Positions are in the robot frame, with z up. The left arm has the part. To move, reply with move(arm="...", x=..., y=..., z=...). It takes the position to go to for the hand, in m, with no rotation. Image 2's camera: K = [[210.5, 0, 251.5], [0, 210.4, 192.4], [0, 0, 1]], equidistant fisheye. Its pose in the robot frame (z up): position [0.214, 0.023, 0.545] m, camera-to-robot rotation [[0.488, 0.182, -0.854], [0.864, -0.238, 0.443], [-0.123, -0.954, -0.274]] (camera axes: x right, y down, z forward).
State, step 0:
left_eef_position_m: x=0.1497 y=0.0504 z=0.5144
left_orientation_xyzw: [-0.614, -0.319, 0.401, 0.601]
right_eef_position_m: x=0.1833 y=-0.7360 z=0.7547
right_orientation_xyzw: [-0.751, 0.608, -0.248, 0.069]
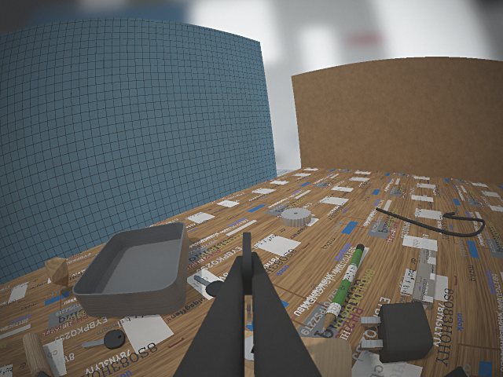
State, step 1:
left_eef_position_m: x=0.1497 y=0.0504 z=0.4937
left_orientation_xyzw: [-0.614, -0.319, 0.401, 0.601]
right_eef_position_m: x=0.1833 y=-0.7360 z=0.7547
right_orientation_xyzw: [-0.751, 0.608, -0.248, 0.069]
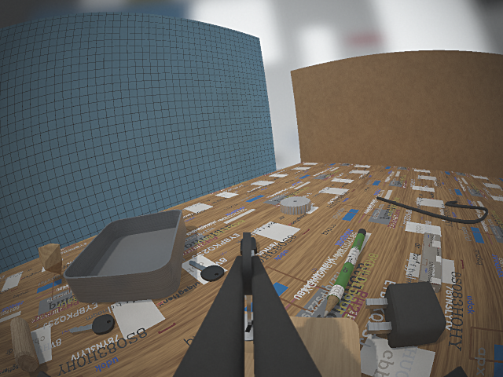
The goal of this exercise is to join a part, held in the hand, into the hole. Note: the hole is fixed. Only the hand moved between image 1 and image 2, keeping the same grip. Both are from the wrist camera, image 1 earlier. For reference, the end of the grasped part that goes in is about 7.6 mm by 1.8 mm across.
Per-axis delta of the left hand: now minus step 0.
x=0.0000 y=0.0000 z=-0.0207
